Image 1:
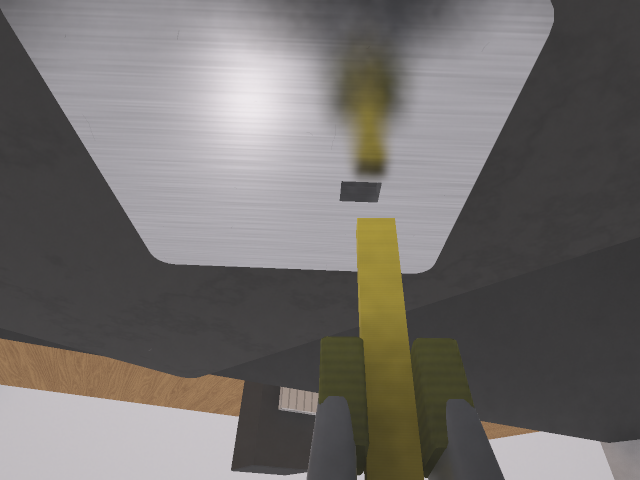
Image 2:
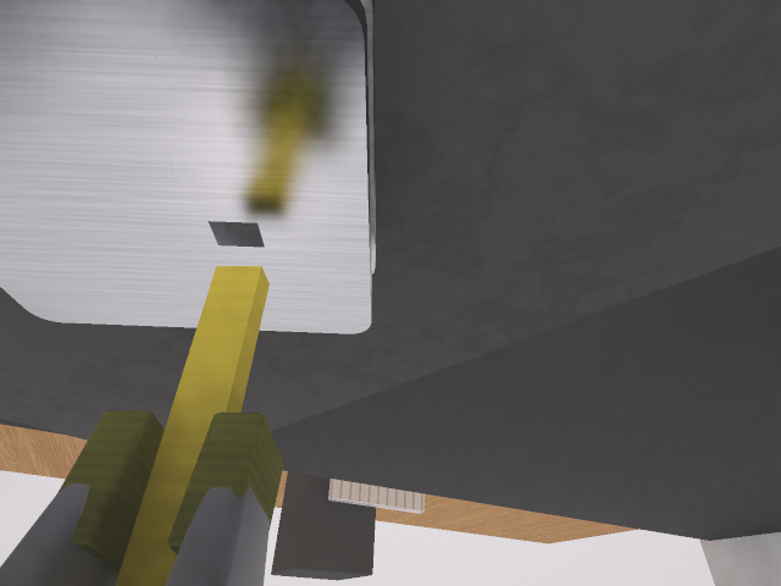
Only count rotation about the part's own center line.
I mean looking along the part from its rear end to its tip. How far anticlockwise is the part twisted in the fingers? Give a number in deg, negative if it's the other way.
0
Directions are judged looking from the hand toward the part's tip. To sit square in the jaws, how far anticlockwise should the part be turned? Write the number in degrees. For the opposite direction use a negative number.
0
